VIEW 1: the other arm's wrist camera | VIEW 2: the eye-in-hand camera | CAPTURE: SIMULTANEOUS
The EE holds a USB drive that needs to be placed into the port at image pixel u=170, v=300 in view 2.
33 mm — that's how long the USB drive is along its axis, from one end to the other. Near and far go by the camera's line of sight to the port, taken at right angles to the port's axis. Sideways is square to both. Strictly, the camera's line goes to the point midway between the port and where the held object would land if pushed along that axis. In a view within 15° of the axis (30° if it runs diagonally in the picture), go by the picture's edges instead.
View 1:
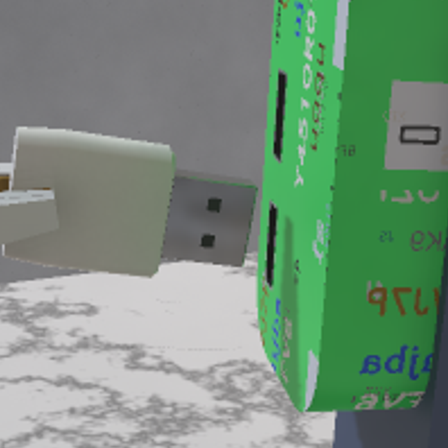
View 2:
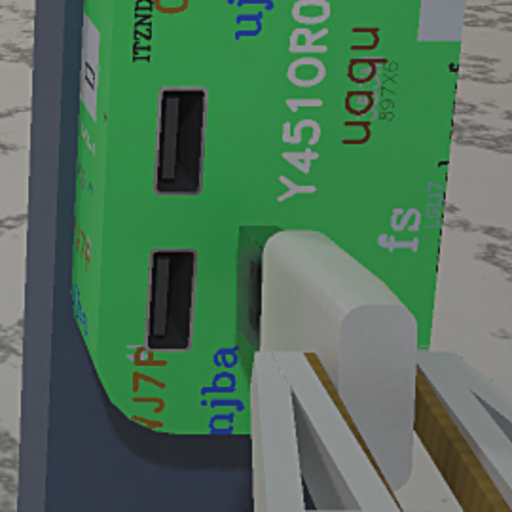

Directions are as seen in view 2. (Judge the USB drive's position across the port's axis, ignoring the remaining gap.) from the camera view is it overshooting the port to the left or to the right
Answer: to the right
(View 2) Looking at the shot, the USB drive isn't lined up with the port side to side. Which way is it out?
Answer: Right
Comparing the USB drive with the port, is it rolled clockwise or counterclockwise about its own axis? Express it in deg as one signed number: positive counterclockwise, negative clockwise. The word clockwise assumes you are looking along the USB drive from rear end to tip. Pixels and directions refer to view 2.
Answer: 0
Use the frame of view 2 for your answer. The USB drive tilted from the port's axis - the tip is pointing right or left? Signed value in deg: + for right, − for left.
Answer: -4
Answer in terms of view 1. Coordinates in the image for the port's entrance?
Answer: (271, 245)
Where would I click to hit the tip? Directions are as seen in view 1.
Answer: (247, 223)
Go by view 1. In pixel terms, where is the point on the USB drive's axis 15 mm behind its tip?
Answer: (142, 209)
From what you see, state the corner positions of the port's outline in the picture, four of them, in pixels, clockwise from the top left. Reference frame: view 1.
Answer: (270, 201), (277, 210), (272, 289), (265, 279)
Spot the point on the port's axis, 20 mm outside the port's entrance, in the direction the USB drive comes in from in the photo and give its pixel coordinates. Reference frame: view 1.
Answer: (136, 244)
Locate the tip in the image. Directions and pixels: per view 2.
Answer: (256, 276)
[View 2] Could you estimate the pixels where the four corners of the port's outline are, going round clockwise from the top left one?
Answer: (152, 251), (194, 251), (188, 348), (147, 348)
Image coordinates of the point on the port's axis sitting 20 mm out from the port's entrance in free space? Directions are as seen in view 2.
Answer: (221, 391)
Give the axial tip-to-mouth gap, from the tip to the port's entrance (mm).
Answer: 6 mm
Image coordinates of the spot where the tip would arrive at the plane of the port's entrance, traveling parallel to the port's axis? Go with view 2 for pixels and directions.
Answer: (241, 255)
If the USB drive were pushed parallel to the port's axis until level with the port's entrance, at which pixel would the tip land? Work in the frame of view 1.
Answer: (285, 224)
